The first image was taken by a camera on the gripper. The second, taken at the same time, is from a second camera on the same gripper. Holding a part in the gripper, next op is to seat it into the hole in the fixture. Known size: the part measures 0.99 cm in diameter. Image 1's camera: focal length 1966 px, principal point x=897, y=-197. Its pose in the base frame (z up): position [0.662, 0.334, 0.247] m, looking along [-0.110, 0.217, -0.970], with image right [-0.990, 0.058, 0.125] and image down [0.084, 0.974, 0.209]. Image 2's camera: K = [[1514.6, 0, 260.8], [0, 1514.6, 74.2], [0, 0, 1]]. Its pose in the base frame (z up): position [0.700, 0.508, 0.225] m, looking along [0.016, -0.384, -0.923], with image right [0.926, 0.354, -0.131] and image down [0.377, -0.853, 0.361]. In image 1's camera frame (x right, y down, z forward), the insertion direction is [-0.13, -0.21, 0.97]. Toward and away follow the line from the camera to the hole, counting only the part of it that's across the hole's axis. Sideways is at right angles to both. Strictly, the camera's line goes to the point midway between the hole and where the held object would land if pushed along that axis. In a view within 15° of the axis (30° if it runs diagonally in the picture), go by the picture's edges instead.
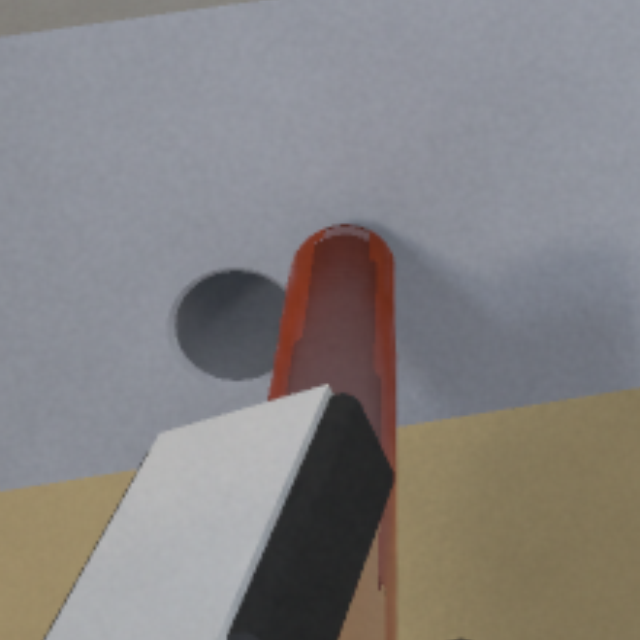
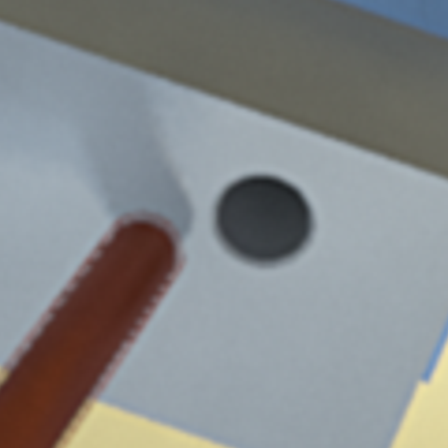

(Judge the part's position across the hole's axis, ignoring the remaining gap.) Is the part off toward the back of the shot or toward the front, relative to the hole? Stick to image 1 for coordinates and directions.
Toward the front
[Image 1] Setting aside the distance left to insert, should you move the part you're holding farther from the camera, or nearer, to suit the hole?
Farther
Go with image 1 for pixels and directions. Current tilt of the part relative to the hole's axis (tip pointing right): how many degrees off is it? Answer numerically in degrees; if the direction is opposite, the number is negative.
-4
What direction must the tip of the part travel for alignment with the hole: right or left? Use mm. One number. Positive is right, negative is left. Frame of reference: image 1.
-7.6
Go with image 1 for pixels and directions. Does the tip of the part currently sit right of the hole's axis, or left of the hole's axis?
right
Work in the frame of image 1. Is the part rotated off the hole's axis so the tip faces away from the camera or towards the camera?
away
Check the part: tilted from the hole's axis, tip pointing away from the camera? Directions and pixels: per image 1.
yes
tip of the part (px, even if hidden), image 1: x=343, y=271
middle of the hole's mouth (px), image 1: x=235, y=329
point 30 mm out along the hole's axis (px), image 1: x=163, y=496
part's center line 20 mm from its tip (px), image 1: x=337, y=344
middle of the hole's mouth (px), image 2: x=263, y=220
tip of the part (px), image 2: x=149, y=244
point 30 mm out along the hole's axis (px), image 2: x=225, y=352
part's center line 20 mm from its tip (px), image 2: x=84, y=336
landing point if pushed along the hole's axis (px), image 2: x=155, y=229
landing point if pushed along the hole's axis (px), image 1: x=349, y=254
